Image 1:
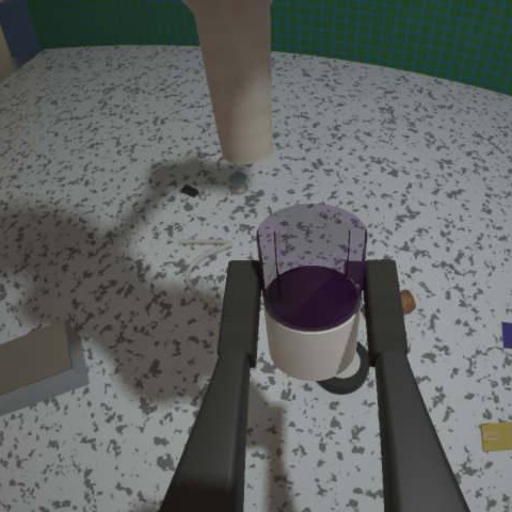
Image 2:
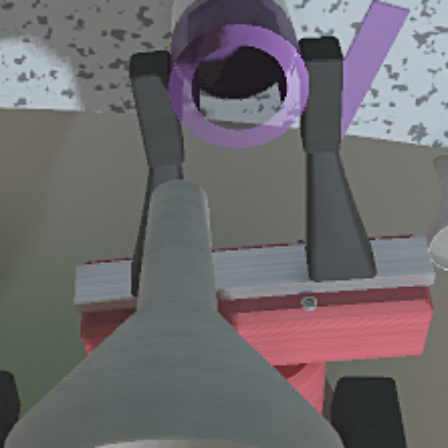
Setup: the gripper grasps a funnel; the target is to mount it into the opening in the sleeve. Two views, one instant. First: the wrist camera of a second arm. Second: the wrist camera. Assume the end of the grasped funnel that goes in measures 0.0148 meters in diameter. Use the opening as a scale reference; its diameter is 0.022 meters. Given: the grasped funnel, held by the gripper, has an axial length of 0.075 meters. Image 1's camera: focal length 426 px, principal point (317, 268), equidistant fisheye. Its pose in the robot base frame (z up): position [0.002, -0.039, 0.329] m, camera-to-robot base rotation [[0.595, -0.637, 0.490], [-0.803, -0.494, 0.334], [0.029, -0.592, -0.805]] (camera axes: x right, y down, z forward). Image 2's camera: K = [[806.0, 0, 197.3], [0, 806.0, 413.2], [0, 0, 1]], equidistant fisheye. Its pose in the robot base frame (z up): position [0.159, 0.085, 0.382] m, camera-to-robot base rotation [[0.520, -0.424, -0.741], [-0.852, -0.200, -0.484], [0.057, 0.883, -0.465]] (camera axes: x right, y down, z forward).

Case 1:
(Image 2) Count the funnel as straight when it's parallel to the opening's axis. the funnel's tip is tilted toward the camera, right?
yes
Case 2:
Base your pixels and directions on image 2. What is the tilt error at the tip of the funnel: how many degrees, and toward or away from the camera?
6° toward the camera
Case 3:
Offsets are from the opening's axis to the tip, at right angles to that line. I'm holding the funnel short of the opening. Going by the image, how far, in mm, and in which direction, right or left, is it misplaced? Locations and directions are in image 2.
14.2 mm, left
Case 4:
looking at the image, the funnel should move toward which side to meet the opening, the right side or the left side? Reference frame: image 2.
the right side
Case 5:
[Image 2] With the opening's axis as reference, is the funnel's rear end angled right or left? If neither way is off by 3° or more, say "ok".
ok
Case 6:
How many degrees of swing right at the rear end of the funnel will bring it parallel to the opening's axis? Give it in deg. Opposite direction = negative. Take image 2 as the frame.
1
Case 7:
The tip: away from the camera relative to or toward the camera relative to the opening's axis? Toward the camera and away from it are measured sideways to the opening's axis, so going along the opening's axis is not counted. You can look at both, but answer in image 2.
away
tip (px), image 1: (247, 151)
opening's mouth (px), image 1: (311, 232)
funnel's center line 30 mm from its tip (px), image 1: (233, 24)
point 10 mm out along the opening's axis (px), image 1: (311, 202)
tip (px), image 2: (178, 202)
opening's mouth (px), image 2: (239, 88)
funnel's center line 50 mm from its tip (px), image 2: (175, 398)
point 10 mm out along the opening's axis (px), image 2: (241, 107)
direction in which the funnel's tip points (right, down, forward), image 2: [0.00, -0.82, 0.58]
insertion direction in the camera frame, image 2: [-0.01, -0.75, 0.66]
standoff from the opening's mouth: 30.1 mm
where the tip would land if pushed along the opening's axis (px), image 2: (179, 132)
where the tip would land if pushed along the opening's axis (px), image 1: (257, 254)
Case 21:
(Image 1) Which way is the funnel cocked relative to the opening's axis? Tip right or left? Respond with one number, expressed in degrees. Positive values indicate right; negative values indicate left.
1
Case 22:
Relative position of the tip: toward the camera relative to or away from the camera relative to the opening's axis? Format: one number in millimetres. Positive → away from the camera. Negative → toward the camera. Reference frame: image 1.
-8.9
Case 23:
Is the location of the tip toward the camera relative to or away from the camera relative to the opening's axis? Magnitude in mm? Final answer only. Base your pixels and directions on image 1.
toward, 8.9 mm
